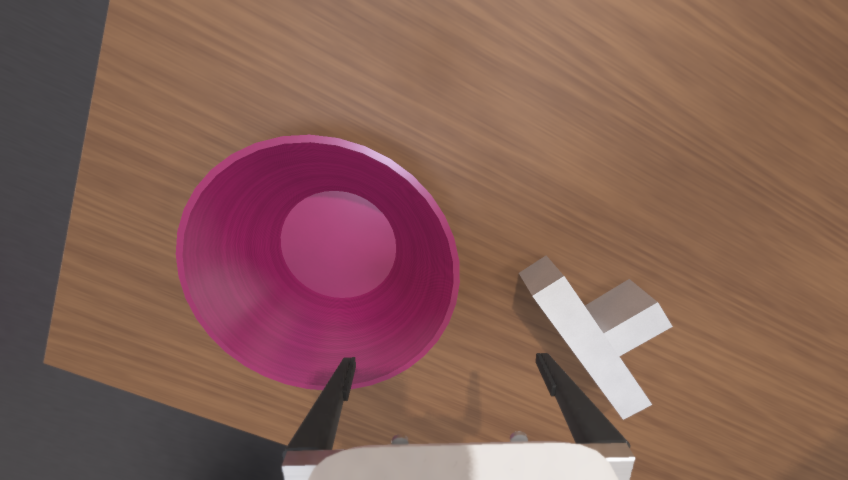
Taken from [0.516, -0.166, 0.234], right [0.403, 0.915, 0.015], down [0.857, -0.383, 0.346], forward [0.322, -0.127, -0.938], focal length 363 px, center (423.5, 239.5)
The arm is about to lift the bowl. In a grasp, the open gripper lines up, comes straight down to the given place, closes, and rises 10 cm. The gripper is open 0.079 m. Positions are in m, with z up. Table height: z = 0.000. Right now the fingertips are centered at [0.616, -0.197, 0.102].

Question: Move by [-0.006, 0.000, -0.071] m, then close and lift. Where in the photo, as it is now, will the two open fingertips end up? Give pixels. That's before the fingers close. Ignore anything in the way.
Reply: [369, 279] and [497, 276]

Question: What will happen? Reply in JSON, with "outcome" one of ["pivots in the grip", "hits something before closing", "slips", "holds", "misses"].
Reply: {"outcome": "pivots in the grip"}

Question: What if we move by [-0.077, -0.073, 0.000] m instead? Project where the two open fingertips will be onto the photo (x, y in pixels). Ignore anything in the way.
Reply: [102, 279] and [302, 275]

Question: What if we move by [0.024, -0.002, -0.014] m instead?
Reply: [378, 380] and [537, 376]

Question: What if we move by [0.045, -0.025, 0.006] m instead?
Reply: [351, 458] and [518, 453]

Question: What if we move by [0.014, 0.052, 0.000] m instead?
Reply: [479, 344] and [660, 340]
